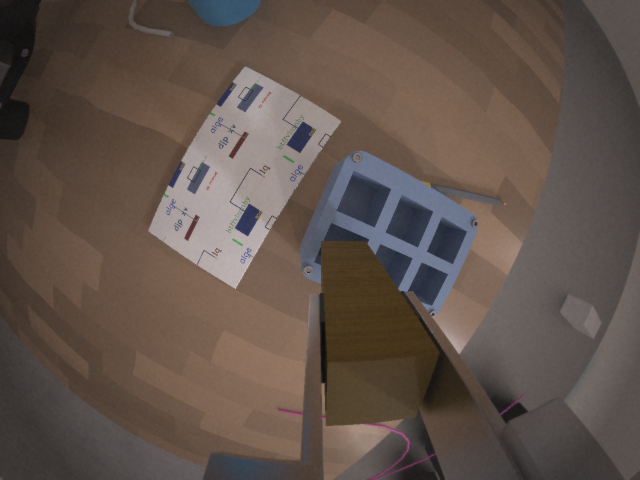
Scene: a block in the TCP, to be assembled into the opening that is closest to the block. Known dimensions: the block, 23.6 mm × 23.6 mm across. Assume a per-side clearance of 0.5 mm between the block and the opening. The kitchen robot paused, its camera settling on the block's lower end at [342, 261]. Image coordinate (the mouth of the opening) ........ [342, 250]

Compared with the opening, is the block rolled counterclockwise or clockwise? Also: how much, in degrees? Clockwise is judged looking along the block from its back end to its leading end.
counterclockwise, 24°
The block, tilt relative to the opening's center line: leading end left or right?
right
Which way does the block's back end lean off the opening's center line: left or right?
left
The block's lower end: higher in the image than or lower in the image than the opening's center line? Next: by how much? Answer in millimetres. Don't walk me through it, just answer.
lower, 3.8 mm
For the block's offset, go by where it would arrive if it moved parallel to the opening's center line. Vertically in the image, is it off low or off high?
Low
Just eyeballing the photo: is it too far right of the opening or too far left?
It's too far left.
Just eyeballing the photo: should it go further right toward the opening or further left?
It should go further right.
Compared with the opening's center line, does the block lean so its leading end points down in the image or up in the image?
up
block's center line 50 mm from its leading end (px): [356, 309]
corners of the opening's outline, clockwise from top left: [331, 222], [369, 239], [352, 276], [313, 262]
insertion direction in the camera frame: [-0.10, -0.19, 0.98]
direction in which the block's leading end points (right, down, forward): [-0.01, -0.26, 0.97]
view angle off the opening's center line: 17°
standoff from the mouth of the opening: 9.8 mm
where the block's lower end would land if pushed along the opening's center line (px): [339, 257]
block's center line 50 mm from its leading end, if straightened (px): [369, 300]
